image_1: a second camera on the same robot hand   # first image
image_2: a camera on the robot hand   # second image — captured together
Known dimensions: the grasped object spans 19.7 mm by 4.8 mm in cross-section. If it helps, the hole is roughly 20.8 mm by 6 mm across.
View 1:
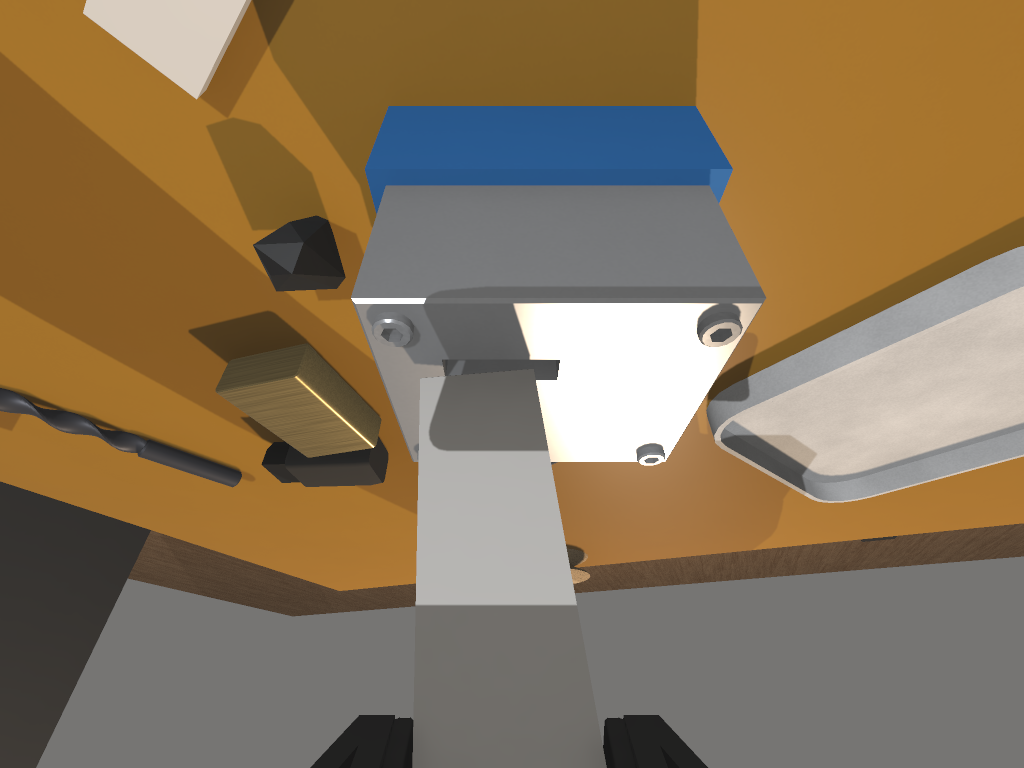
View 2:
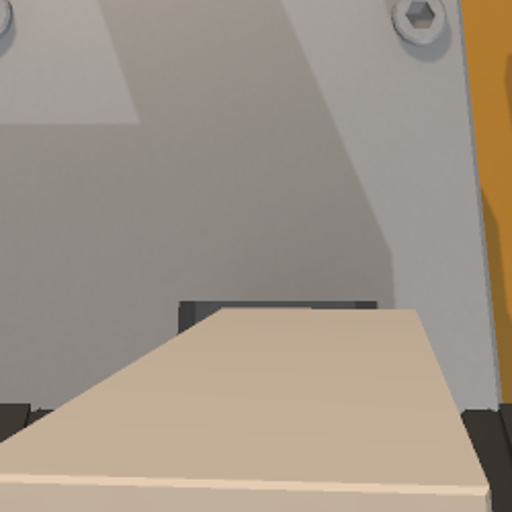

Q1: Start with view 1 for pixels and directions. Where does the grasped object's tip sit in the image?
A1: (478, 381)
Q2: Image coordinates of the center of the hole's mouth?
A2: (501, 370)
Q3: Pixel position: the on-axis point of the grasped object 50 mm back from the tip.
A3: (507, 741)
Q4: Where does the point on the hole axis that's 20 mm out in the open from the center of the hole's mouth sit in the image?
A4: (499, 472)
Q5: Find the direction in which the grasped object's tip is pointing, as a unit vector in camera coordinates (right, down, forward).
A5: [-0.11, -0.78, 0.61]
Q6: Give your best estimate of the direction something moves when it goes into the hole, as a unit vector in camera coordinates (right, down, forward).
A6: [0.00, -0.80, 0.60]
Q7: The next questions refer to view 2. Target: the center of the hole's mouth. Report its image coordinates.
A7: (278, 335)
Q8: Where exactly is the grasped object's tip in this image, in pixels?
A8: (319, 337)
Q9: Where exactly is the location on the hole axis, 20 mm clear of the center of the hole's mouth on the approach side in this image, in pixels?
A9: (281, 358)
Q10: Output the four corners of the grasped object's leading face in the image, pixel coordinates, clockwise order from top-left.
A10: (223, 307), (415, 309), (419, 367), (222, 364)
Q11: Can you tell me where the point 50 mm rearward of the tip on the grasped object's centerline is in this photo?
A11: (267, 447)
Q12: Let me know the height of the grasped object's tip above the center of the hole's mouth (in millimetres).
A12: 2.5 mm
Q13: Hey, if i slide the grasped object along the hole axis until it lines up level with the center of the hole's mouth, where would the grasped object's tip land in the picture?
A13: (317, 334)
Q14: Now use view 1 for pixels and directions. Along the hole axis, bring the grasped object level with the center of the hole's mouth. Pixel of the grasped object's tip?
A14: (478, 370)
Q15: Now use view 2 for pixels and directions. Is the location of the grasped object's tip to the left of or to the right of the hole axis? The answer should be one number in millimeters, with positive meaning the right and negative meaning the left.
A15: 4.1
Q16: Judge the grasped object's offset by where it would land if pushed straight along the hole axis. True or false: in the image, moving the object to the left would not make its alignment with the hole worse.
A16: True
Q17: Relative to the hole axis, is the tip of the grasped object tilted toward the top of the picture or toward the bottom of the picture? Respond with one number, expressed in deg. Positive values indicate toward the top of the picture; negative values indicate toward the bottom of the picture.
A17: 1
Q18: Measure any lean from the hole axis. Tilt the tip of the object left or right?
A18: Left
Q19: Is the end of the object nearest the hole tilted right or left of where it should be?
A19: right
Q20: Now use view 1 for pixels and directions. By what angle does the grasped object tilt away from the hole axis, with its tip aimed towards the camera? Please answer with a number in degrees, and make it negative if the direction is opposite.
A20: -1
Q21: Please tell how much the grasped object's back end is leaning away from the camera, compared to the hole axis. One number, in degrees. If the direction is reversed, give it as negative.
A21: -1
